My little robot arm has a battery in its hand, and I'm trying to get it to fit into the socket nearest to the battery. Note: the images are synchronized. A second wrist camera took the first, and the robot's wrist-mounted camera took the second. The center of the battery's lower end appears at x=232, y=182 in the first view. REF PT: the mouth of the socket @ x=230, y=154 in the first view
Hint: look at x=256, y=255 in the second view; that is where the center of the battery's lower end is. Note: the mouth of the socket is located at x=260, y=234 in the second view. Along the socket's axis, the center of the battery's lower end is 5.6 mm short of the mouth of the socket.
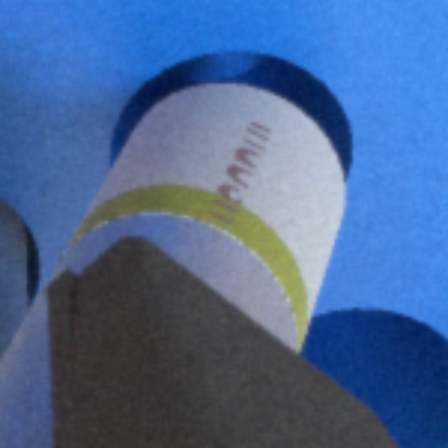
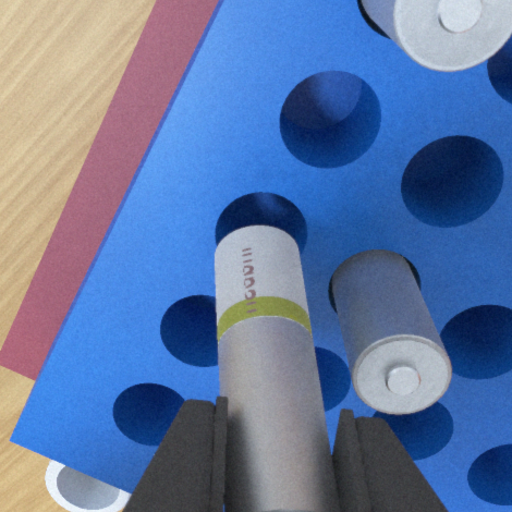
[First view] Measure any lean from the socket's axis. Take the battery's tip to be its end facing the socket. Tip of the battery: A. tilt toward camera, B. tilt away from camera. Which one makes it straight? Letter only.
A
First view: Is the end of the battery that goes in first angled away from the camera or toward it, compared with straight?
away
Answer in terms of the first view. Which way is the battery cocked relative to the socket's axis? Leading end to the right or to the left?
right
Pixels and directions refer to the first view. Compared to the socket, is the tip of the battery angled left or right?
Right.
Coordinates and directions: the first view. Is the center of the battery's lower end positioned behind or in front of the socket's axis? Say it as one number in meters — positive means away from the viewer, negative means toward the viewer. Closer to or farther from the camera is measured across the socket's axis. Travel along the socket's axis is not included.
-0.0015
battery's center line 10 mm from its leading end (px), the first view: x=203, y=249
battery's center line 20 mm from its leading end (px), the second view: x=265, y=346
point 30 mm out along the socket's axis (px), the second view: x=263, y=323
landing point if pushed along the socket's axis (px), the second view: x=256, y=241
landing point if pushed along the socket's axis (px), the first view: x=223, y=136
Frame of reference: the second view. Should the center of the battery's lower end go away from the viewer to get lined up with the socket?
no
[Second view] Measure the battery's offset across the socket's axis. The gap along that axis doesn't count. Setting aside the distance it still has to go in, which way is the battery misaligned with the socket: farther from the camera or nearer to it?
Farther
